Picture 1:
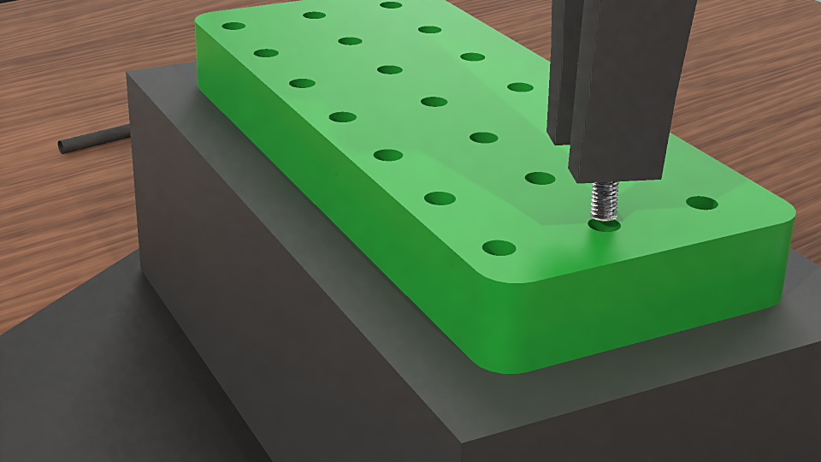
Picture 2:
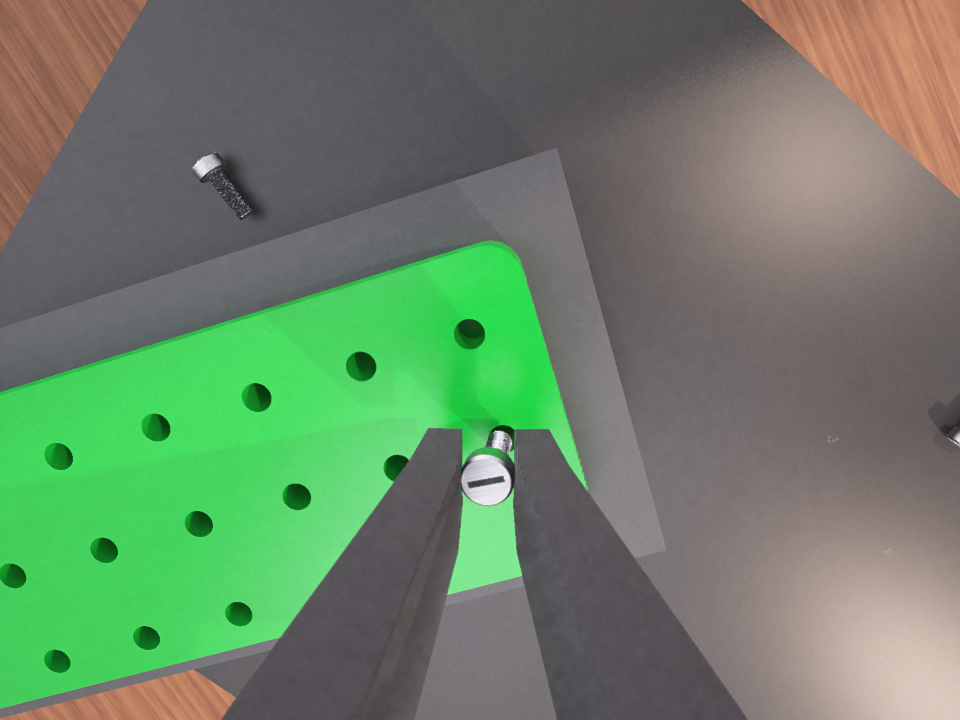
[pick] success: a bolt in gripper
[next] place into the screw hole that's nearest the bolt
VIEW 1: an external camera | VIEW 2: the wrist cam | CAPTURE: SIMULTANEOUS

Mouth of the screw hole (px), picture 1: (604, 224)
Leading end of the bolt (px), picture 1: (603, 217)
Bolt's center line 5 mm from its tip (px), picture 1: (604, 196)
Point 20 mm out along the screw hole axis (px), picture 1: (612, 141)
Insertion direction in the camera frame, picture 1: [-0.02, 0.89, 0.45]
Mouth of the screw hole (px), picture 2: (503, 439)
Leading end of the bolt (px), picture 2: (499, 441)
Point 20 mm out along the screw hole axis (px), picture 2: (501, 472)
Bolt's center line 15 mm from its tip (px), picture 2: (491, 466)
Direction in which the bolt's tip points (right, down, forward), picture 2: [0.14, -0.23, 0.96]
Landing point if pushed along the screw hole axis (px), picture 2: (500, 439)
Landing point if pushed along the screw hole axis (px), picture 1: (602, 223)
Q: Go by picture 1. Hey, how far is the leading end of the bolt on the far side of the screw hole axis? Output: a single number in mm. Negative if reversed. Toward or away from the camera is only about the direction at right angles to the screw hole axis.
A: 1
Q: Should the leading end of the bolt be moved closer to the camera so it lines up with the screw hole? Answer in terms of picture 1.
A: Yes
